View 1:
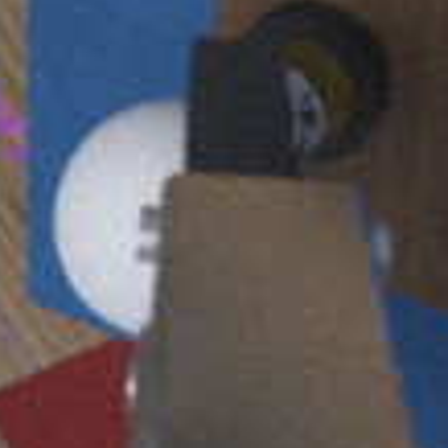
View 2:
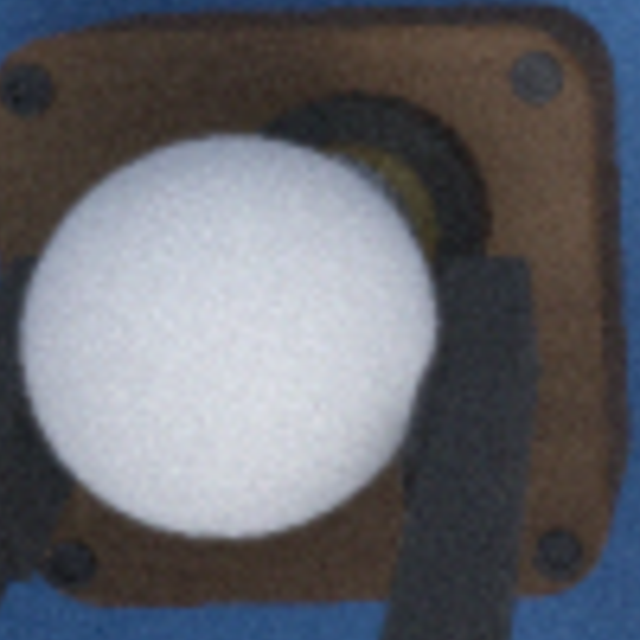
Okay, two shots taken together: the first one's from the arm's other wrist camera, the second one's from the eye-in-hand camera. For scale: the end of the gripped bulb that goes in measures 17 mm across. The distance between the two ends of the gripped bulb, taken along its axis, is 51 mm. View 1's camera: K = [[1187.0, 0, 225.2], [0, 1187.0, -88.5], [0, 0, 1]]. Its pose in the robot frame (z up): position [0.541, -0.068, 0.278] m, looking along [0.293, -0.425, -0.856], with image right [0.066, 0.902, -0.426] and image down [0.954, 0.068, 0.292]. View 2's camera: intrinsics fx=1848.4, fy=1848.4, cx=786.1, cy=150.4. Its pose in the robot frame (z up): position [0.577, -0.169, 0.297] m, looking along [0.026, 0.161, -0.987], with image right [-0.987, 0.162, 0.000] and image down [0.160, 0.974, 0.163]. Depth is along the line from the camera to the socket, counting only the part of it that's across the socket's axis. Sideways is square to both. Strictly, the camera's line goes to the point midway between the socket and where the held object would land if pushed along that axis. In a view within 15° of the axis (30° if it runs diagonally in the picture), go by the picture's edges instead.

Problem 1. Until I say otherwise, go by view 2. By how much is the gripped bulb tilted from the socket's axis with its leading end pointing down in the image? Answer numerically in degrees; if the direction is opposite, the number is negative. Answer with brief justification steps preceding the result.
Leading end at [330, 238]
50 mm back along its center line: [185, 386]
If it were straight, that would be at [156, 388]
The difference has a component of 1.5 px up in the image
At about 13.84 px/mm, that's 1.5 / 13.84 = 0.1 mm
Its tail end leans asin(0.1 / 50) = 0° that way
=> 0
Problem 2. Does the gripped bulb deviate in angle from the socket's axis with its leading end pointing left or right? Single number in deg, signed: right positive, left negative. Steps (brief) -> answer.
Leading end at [330, 238]
50 mm back along its center line: [185, 386]
If it were straight, that would be at [156, 388]
The difference has a component of 28.2 px right
At about 14.31 px/mm, that's 28.2 / 14.31 = 2.0 mm
Its tail end leans asin(2.0 / 50) = 2° that way, so its leading end points left
=> -2
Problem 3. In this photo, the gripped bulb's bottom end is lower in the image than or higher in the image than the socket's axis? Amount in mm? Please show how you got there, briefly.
Leading end at [330, 238], socket at [349, 230]
Gap along the axis ≈ 8.2 mm
Pushed straight in, it lands at [350, 221]
Its miss has a component of 9.5 px up in the image
Scale that way ≈ 9.71 px/mm
Offset = 9.5 / 9.71 = 1.0 mm
=> 1.0 mm higher
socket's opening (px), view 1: [301, 89]
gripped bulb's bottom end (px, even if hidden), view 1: [276, 108]
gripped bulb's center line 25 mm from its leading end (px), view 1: [207, 179]
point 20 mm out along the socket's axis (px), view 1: [251, 145]
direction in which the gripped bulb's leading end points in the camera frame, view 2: [-0.04, -0.16, 0.99]
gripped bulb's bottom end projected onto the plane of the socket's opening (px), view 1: [295, 86]
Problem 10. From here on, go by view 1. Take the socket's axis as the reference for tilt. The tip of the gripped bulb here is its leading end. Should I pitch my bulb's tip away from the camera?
No.
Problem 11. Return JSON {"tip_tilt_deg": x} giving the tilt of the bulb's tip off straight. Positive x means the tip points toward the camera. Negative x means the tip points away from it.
{"tip_tilt_deg": -2}
